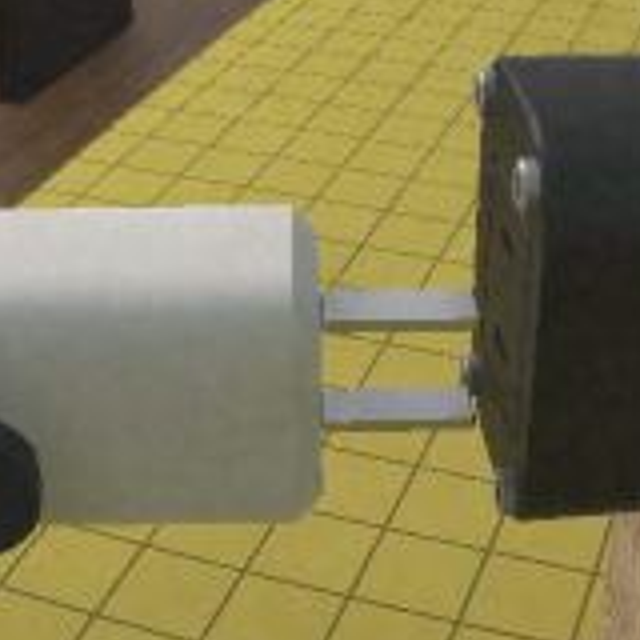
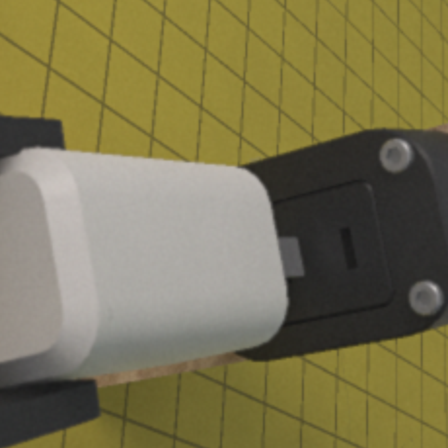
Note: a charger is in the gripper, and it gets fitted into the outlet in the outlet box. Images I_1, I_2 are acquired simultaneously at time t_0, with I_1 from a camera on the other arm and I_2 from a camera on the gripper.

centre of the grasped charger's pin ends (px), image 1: [475, 359]
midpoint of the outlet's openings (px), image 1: [504, 296]
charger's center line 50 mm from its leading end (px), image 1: [18, 366]
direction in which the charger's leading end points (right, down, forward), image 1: [1.00, -0.01, 0.10]
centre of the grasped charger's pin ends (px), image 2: [265, 265]
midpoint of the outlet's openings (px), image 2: [315, 256]
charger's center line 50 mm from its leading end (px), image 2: [55, 273]
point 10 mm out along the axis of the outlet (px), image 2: [283, 260]
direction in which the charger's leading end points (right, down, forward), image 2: [0.52, -0.03, 0.85]
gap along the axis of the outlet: 3 mm
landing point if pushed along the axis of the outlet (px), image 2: [274, 264]
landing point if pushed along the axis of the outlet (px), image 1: [499, 358]
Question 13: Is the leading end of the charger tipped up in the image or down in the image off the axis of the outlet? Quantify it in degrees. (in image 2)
down, 3.4°
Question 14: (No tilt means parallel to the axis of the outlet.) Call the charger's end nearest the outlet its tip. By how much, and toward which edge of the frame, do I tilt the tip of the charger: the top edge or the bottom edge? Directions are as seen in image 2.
3.4° toward the top edge
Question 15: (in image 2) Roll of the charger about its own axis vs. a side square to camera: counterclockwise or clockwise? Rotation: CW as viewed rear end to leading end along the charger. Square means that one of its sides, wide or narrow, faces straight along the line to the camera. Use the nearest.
counterclockwise
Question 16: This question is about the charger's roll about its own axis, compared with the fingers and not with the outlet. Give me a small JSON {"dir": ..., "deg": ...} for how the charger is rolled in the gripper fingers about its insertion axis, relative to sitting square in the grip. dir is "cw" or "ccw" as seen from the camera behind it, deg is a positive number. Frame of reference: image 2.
{"dir": "ccw", "deg": 6.6}
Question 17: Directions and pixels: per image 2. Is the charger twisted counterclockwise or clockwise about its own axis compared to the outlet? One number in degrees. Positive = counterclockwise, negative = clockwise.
+1.3
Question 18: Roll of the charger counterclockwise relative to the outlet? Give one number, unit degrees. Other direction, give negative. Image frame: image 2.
+1.3
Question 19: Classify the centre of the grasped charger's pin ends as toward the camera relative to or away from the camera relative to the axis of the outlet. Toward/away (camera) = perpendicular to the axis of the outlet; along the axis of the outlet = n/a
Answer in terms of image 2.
away
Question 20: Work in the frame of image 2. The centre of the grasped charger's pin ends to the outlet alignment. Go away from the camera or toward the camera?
toward
